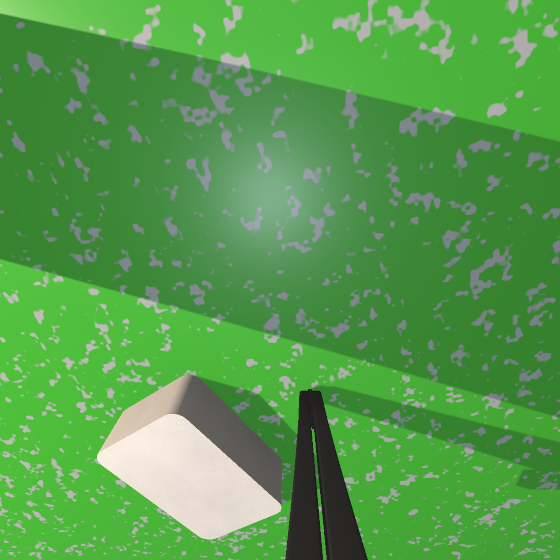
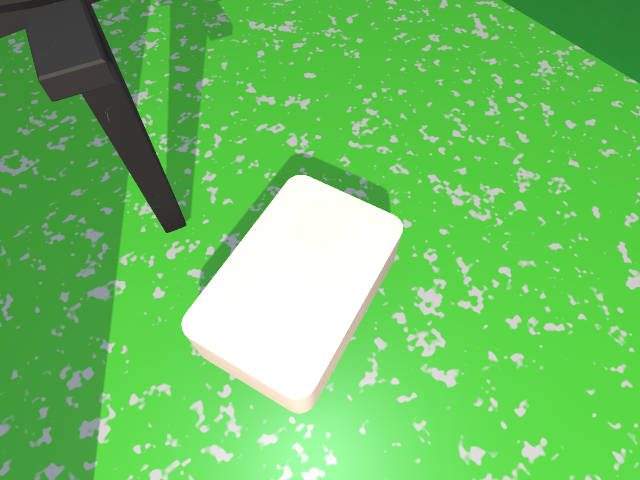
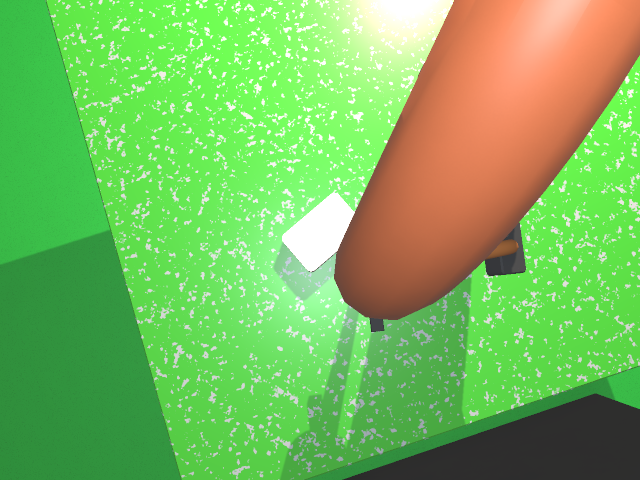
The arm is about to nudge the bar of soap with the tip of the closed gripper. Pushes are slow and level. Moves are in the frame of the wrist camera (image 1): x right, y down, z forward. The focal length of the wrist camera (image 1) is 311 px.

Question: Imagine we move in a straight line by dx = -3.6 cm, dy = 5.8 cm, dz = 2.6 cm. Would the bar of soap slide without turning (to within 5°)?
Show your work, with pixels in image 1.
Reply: The push goes from [309, 396] to [247, 474].
In image 1, it goes mostly down.
The center of mass is at [199, 461]. Projected to the push's height, it's at [202, 448].
The push's line passes right of the center of mass.
Pushing down, right of the center of mass, turns it clockwise.
Answer: No
